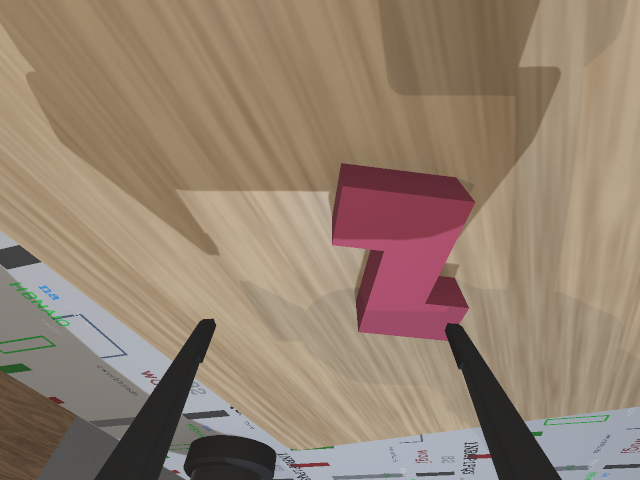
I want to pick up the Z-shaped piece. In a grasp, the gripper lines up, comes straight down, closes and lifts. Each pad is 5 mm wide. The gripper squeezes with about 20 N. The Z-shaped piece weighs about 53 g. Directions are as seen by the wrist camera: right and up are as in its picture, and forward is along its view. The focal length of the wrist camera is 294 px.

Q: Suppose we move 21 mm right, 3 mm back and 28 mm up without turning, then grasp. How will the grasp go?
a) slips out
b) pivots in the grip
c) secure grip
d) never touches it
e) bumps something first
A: c

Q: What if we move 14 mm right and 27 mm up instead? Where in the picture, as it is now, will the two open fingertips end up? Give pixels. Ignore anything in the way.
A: [247, 260] and [479, 263]

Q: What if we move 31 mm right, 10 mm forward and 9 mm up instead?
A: [289, 296] and [504, 299]

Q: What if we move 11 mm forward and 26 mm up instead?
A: [223, 260] and [435, 262]
